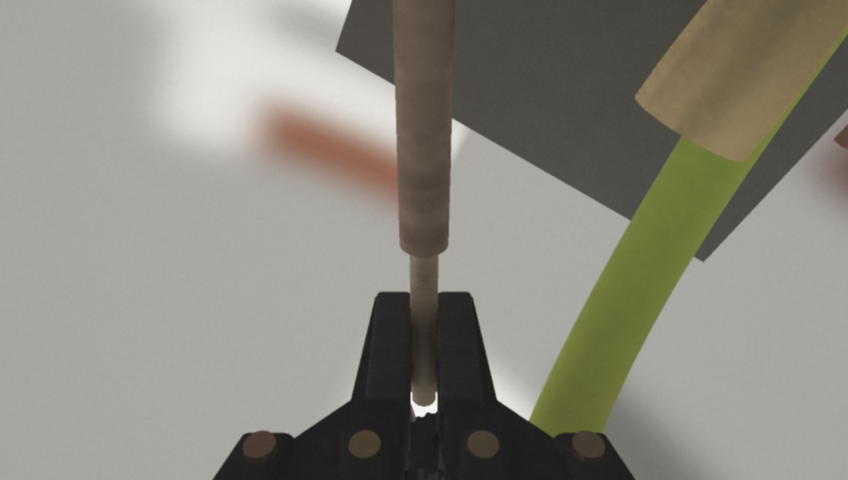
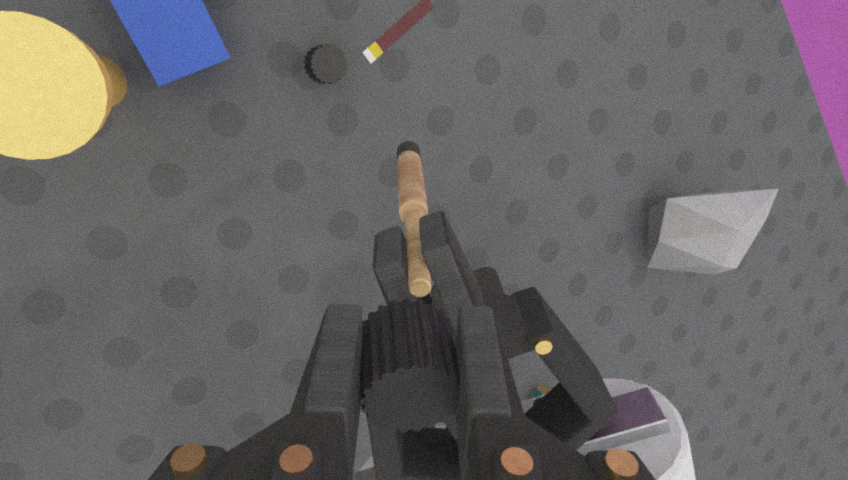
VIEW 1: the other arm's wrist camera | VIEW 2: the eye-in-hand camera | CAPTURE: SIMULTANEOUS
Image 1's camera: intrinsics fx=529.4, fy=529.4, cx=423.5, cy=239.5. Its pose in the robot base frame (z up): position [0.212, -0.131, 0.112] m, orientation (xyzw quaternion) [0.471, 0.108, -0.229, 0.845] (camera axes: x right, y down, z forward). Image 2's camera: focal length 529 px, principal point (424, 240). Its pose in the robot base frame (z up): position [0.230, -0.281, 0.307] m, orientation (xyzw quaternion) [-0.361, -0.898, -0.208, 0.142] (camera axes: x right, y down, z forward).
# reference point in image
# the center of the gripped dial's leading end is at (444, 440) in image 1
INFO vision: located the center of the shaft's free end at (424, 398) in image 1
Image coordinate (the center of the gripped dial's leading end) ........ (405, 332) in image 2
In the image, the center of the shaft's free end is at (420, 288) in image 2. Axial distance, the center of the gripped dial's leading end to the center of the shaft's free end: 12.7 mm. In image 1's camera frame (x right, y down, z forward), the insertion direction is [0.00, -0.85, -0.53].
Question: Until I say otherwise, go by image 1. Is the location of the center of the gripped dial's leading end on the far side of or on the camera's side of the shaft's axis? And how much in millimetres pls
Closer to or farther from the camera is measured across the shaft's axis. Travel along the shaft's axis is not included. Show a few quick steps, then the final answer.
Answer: Leading end at (444, 440), shaft at (424, 398)
Gap along the axis ≈ 12.7 mm
Pushed straight on, it lands at (445, 403)
Its miss has a component of 3.9 px towards the camera
Scale that way ≈ 3.58 px/mm
Offset = 3.9 / 3.58 = 1.1 mm
Final answer: Camera's side, 1.1 mm
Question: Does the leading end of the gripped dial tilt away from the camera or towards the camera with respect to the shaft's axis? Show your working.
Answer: Leading end at (444, 440)
10 mm back along its center line: (442, 472)
If it were straight, that would be at (443, 467)
The difference has a component of 4.8 px towards the camera
At about 3.73 px/mm, that's 4.8 / 3.73 = 1.3 mm
Its tail end leans asin(1.3 / 10) = 7° that way, so its leading end points away from the camera
Final answer: Away
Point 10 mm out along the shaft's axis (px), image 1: (424, 428)
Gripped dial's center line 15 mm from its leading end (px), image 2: (411, 387)
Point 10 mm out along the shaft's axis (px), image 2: (422, 314)
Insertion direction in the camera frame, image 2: [-0.06, -0.49, 0.87]
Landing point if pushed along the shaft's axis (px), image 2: (403, 298)
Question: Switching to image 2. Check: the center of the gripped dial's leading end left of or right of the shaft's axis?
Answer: Left
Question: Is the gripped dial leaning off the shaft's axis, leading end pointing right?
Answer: No
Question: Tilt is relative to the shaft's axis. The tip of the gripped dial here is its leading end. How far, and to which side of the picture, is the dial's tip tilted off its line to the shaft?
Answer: 3° to the left
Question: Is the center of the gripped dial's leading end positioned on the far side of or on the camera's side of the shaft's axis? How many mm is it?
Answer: Far side, 2.6 mm
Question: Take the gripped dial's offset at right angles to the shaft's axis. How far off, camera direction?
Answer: 2.6 mm too far from the camera.
